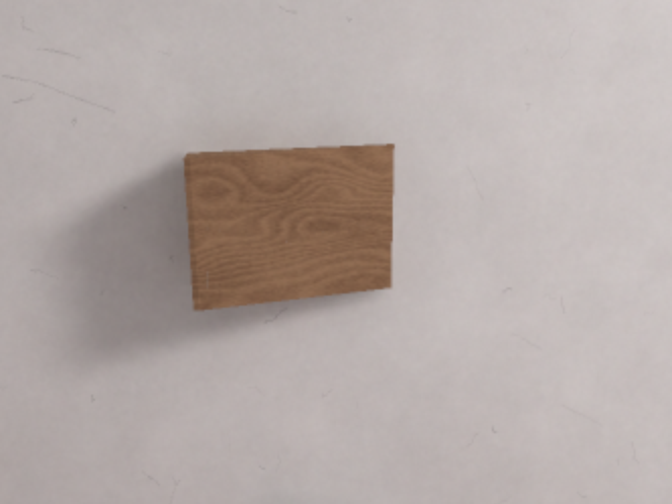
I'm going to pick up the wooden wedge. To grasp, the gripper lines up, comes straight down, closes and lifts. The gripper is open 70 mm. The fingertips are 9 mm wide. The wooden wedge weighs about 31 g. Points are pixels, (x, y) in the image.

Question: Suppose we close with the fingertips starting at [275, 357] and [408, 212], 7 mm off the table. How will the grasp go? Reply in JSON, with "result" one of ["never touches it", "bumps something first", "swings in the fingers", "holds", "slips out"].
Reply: {"result": "slips out"}
